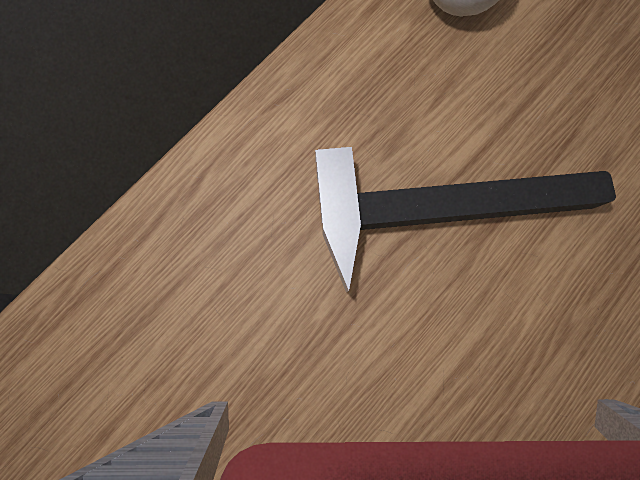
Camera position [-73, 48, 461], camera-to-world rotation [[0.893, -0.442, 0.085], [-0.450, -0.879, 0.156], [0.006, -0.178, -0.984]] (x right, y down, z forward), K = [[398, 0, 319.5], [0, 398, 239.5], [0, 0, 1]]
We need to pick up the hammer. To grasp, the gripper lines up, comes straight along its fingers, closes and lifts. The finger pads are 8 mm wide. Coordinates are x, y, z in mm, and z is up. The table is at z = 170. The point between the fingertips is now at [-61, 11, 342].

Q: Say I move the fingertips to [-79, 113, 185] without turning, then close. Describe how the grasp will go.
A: A finger hits the hammer on the way in.

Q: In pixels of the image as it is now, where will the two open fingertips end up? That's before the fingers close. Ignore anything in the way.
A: [195, 233] and [342, 233]

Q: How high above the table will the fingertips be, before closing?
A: 15 mm

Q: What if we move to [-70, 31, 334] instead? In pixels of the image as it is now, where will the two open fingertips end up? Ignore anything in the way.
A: [181, 359] and [519, 358]

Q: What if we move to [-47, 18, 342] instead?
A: [262, 367] and [622, 365]
